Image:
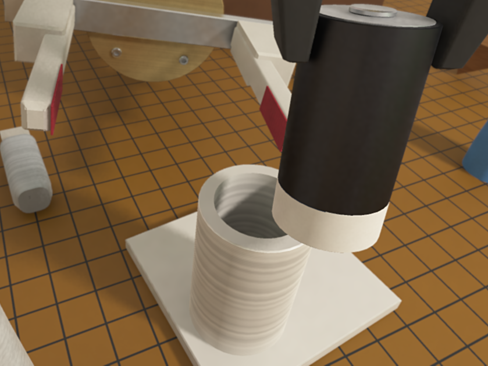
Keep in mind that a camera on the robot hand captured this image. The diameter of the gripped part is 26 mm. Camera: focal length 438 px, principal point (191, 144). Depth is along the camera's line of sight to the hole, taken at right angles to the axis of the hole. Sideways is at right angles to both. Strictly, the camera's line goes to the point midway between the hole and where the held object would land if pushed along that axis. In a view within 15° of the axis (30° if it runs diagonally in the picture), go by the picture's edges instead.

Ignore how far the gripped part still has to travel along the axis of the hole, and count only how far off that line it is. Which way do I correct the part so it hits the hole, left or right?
left

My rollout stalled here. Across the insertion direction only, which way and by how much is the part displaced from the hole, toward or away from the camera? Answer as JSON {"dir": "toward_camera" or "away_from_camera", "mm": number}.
{"dir": "toward_camera", "mm": 13.9}

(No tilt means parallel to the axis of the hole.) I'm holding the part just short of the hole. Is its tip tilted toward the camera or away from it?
Toward the camera.

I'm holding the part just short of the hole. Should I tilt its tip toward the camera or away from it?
Away from the camera.

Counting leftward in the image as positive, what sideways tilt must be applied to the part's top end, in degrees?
-4°

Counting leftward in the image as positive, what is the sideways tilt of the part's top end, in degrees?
4°

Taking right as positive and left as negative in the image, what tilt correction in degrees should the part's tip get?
-4°
